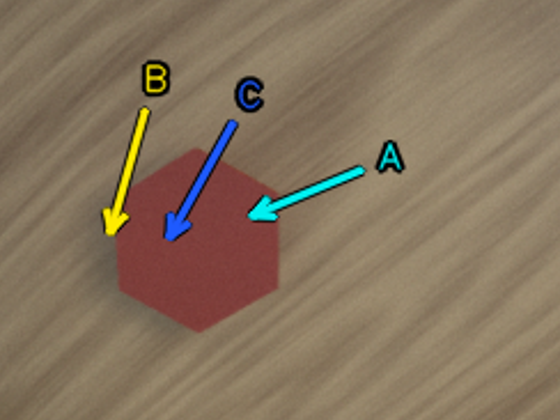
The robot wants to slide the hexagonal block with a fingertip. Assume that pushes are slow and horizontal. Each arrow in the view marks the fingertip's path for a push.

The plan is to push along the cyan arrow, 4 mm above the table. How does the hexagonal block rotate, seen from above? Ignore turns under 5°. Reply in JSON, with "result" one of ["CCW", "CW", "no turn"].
{"result": "no turn"}

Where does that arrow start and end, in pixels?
From (360, 170) to (253, 215)
